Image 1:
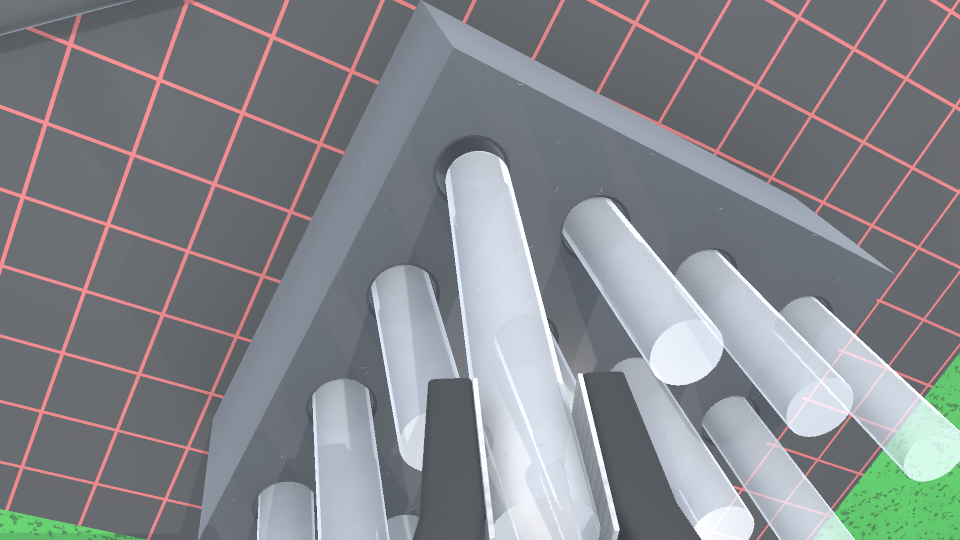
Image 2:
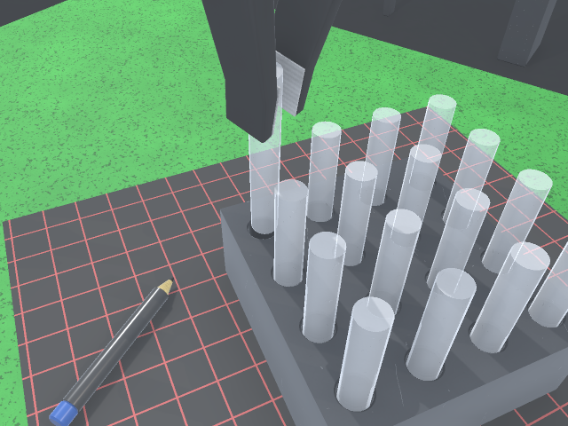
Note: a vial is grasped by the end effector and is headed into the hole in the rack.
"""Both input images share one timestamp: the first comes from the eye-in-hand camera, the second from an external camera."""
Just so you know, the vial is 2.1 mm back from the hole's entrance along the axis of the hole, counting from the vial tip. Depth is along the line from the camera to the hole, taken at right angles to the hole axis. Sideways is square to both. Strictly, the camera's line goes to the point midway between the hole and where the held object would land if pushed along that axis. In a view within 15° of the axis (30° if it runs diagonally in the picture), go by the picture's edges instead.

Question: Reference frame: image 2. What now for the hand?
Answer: Swing the vial's back end 8.0° away from the camera, pivoting on its tip. Shift the vial 1 mm left. Then guide it straight in.
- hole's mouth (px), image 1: (471, 172)
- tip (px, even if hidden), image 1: (477, 178)
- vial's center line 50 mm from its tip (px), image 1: (502, 309)
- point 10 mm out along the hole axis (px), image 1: (480, 189)
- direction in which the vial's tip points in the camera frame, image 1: [-0.09, -0.54, 0.84]
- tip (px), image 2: (264, 224)
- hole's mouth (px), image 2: (262, 227)
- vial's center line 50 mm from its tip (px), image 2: (264, 159)
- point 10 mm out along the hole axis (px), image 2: (262, 214)
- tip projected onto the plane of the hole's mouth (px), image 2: (264, 227)
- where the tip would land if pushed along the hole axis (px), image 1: (475, 174)
